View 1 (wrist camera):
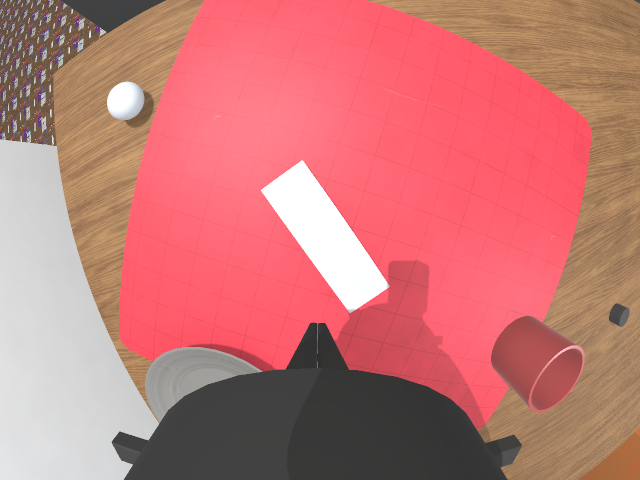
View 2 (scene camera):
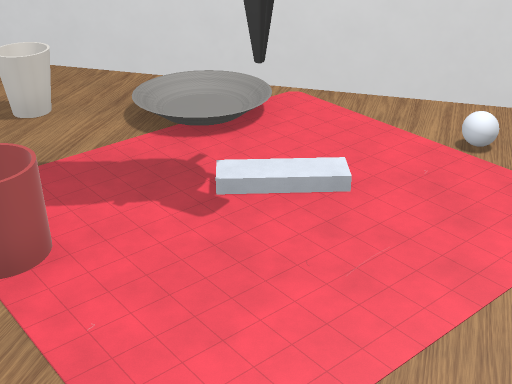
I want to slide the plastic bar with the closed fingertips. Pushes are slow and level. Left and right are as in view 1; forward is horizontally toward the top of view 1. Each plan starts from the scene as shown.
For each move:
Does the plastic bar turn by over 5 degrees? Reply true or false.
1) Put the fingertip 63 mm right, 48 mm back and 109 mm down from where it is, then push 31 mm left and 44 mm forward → false
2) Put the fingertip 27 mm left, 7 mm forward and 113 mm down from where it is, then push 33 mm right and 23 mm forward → false
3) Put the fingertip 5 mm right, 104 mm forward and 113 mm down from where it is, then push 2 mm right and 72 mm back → true
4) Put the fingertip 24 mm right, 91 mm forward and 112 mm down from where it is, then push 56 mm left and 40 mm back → true
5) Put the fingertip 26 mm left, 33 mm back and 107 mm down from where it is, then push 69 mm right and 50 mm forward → true
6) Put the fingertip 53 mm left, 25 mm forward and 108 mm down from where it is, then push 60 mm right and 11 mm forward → true
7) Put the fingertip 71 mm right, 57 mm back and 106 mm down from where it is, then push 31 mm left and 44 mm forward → false
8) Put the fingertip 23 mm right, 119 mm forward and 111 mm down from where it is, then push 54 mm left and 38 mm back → true
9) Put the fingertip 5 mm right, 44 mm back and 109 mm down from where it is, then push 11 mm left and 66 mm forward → false
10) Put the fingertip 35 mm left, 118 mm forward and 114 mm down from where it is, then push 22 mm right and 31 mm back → false
